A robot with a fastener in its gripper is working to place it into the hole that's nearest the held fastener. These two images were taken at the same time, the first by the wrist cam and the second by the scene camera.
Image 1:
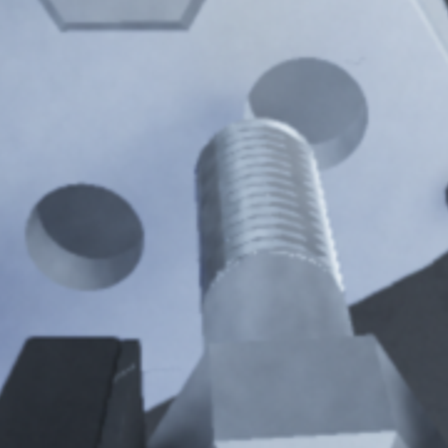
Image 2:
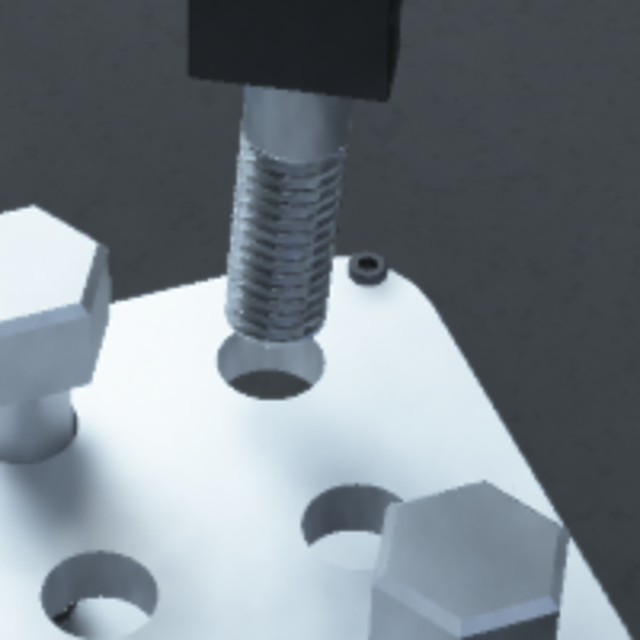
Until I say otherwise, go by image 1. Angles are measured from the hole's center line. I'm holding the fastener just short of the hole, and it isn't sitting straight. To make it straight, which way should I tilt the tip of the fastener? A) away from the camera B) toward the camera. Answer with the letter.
A
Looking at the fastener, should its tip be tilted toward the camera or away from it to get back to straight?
away
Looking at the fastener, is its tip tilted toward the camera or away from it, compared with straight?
toward
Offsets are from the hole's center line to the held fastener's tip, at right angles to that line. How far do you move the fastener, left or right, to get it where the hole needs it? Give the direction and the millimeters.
4.9 mm right
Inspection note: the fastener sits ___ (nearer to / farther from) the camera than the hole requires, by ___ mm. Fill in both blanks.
Farther from, 1.2 mm
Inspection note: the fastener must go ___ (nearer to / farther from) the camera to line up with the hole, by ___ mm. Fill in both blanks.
Nearer to, 1.2 mm
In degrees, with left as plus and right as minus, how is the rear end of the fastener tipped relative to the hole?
-5°
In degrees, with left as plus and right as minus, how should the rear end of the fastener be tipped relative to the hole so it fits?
+5°
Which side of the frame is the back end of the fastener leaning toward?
Right
